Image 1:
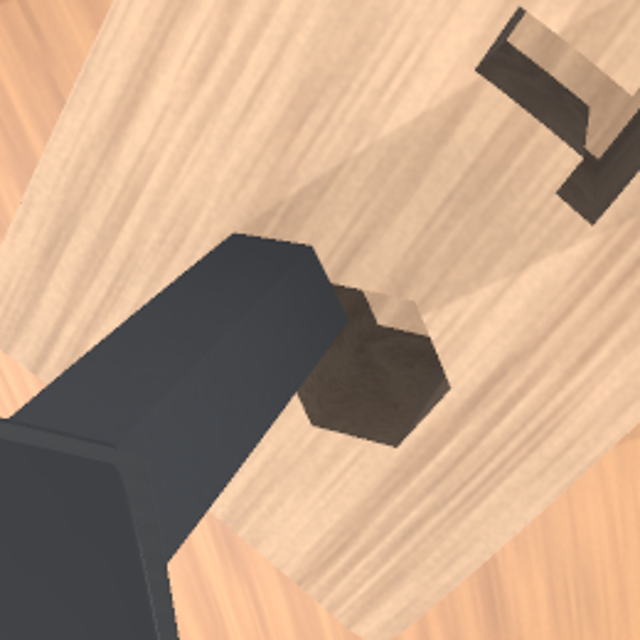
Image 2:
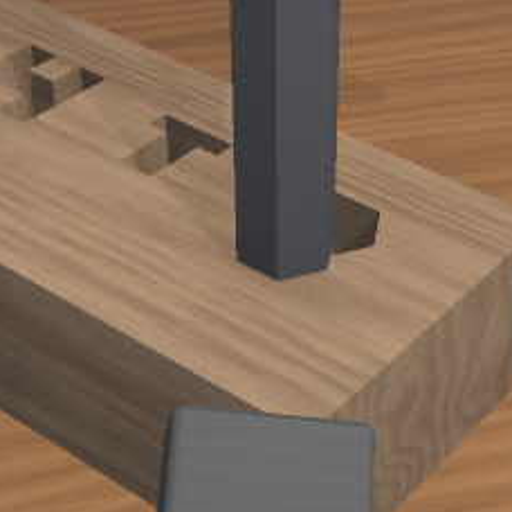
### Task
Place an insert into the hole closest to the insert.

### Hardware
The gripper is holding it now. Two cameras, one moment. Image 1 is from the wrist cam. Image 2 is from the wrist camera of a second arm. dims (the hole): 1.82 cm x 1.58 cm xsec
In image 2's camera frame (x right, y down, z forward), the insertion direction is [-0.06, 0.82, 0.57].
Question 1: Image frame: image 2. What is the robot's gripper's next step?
Move the insert 6 mm to the right and 8 mm away from the viewer. Then slide it straight in.
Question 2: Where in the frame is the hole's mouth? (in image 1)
(361, 366)
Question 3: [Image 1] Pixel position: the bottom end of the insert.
(270, 304)
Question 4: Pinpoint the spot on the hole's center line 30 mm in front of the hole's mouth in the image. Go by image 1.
(261, 519)
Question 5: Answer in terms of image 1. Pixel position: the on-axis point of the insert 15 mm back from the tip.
(215, 363)
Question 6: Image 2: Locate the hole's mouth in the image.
(327, 223)
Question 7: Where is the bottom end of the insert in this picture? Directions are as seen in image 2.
(286, 249)
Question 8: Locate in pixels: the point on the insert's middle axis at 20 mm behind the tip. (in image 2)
(286, 137)
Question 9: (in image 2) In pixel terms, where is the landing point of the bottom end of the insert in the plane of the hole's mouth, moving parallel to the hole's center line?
(286, 256)
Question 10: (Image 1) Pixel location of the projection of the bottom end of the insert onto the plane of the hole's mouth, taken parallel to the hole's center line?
(274, 300)
